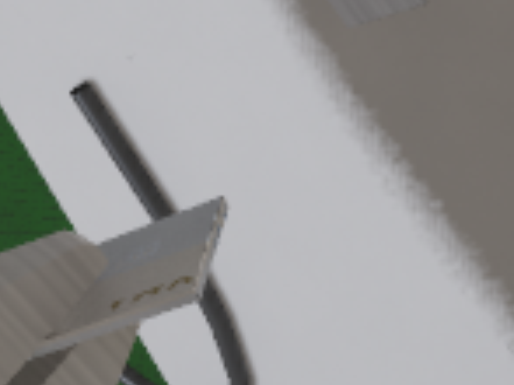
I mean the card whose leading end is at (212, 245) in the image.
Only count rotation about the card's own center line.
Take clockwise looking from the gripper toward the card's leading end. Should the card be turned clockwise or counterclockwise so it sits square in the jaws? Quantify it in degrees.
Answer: 12° clockwise

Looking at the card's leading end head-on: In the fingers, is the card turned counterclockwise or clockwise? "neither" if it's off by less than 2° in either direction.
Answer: Clockwise
